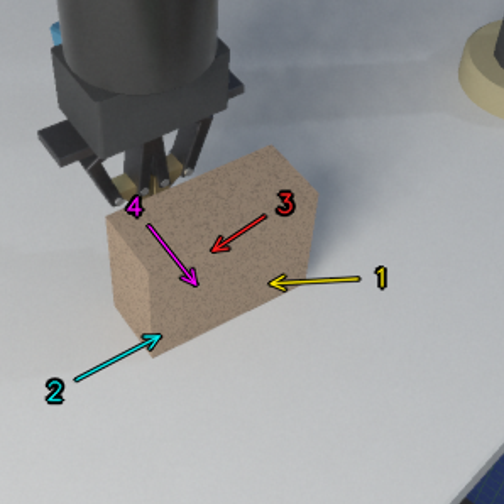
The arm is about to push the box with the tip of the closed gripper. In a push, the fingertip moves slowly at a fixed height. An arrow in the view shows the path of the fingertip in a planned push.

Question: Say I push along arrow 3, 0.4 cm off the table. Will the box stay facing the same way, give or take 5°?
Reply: Yes.
